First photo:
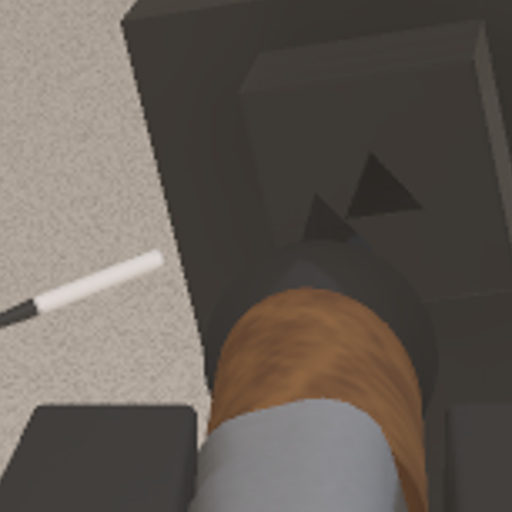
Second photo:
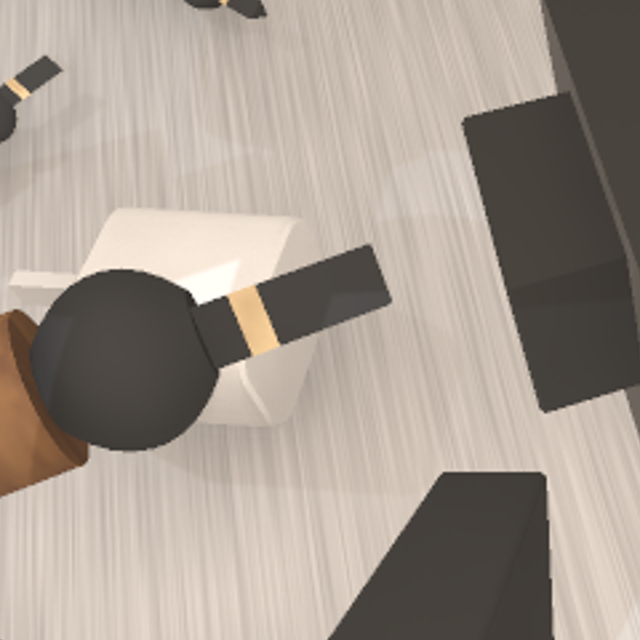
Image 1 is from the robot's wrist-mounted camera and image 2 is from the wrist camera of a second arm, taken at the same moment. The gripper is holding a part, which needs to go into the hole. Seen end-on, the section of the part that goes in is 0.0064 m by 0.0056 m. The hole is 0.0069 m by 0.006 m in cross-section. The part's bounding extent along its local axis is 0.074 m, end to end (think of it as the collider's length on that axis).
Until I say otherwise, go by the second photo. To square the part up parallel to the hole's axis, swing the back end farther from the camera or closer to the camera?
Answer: Farther
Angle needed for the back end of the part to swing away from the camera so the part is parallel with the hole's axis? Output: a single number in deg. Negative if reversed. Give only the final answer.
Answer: 6
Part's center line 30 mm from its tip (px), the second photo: (42, 391)
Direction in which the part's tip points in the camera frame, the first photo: [0.00, -0.23, 0.97]
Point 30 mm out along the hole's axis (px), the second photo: (178, 359)
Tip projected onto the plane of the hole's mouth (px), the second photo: (492, 236)
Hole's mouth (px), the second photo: (501, 269)
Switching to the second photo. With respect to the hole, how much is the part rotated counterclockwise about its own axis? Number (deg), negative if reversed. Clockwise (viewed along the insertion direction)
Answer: 3
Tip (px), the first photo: (326, 232)
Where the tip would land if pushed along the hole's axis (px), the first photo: (344, 179)
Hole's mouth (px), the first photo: (379, 193)
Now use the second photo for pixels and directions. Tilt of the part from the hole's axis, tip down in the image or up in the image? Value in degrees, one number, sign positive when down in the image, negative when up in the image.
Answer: -5
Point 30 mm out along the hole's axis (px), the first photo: (330, 363)
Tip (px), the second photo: (379, 267)
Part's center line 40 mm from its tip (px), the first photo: (314, 483)
